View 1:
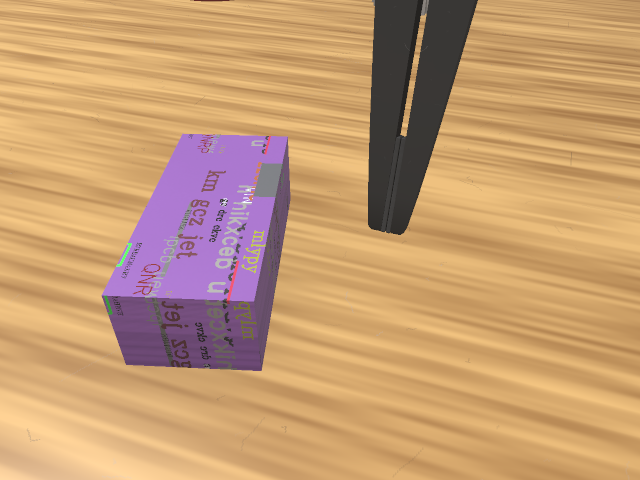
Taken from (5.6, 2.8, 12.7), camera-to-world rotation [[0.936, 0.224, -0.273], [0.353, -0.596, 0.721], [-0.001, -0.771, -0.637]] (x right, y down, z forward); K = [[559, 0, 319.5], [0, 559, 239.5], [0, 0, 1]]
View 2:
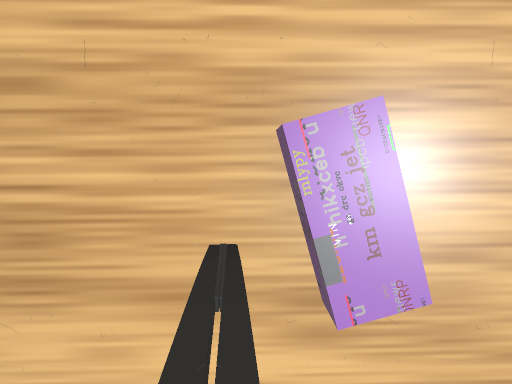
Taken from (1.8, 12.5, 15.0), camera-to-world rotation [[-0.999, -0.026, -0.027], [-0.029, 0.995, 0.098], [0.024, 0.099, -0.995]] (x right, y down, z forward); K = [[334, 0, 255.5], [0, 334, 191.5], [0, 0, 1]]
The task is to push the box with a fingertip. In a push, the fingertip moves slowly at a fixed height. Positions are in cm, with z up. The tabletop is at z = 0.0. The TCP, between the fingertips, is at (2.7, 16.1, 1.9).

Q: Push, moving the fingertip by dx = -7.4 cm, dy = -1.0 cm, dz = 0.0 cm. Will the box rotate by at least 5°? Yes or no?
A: Yes
